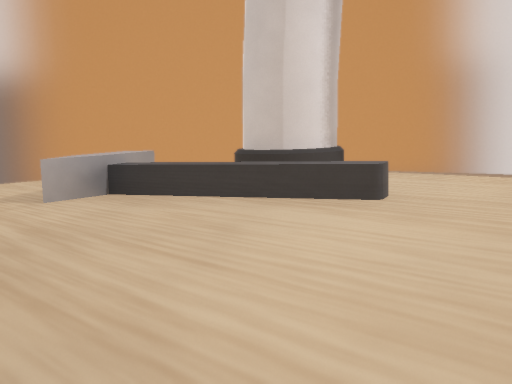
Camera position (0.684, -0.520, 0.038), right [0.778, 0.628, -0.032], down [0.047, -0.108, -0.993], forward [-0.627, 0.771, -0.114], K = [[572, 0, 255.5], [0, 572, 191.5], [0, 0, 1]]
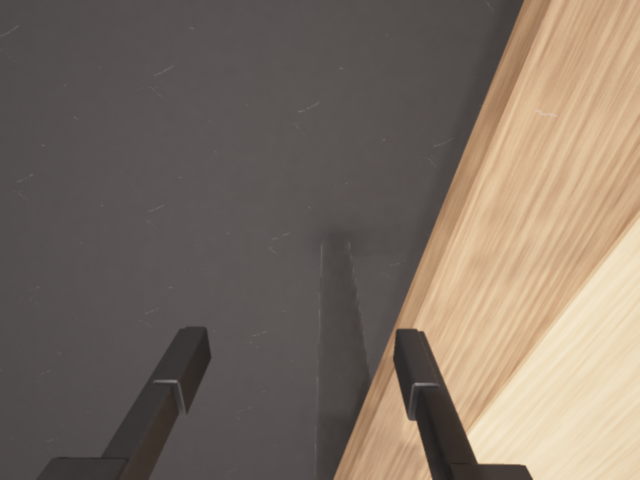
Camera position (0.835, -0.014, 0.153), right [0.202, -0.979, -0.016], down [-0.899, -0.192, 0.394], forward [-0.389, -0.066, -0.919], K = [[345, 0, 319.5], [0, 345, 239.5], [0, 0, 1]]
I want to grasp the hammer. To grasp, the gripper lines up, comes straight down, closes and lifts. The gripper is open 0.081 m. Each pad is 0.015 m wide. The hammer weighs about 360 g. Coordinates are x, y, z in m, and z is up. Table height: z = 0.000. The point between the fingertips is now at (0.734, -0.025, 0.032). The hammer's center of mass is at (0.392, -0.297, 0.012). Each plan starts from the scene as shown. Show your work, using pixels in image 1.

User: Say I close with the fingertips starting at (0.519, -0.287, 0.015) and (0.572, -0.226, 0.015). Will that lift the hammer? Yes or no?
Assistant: Open fingertips: (294, 172) and (444, 165)
Their height above the table: 0.015 m
Way in: clear.
The fingers overlap it by 0.003 m from their tips.
They meet a corner or a slope.
That's too steep for friction to hold.
Answer: No

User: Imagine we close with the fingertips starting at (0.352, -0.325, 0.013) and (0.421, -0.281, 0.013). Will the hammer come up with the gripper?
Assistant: Open fingertips: (43, 172) and (168, 169)
Their height above the table: 0.013 m
Way in: a finger hits the hammer at (166, 163).
Answer: No.
